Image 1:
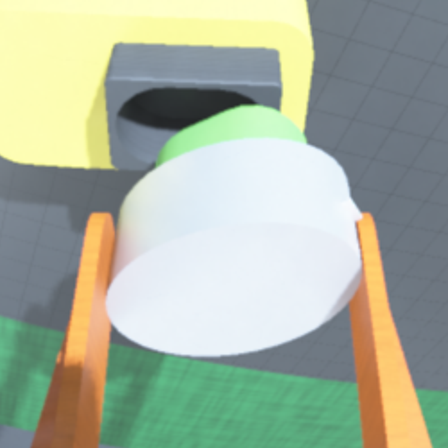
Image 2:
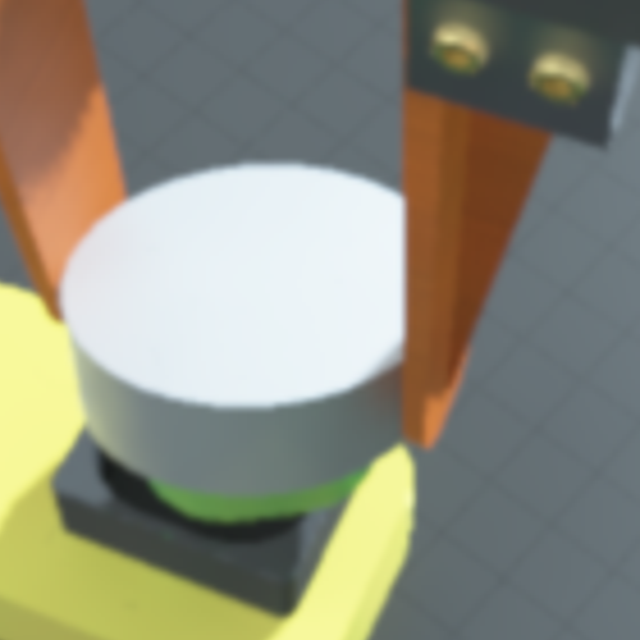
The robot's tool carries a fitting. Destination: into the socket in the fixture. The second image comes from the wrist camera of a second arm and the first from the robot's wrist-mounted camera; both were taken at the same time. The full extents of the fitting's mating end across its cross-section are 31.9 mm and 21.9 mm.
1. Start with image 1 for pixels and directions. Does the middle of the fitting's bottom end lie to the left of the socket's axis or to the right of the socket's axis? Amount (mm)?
Right, 8 mm
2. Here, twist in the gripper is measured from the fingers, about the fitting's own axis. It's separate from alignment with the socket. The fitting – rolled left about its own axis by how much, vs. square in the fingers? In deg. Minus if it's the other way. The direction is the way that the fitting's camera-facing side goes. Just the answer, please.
29.5
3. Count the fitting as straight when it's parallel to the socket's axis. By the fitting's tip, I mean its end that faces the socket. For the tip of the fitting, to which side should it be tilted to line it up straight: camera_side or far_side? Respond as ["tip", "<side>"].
["tip", "camera_side"]
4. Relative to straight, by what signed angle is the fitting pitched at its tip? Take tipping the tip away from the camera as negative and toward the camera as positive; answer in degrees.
-2.9°
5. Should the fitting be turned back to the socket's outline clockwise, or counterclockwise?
clockwise
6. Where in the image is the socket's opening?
(192, 130)
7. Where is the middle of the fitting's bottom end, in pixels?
(230, 155)
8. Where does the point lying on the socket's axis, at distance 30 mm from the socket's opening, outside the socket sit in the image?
(186, 239)
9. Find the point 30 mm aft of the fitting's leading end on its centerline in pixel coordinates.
(230, 266)
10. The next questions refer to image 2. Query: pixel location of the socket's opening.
(208, 455)
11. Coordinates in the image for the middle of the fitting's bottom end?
(261, 448)
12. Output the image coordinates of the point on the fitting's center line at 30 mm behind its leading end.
(259, 315)
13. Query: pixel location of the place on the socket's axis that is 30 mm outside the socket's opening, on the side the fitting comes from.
(196, 337)
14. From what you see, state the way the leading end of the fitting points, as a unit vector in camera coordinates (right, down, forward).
[-0.03, 0.50, 0.86]
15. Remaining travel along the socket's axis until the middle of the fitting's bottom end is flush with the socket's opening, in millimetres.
7 mm
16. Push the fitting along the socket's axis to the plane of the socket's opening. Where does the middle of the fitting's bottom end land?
(262, 475)
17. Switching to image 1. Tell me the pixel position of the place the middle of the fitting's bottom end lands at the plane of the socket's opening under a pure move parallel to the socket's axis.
(230, 130)
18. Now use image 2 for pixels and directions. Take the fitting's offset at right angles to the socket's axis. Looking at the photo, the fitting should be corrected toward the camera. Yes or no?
No
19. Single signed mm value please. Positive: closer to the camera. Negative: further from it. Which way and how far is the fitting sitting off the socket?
4
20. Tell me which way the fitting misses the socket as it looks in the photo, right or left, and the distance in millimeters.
Right, 7 millimeters
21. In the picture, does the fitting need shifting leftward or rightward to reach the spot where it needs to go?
It needs shifting leftward.
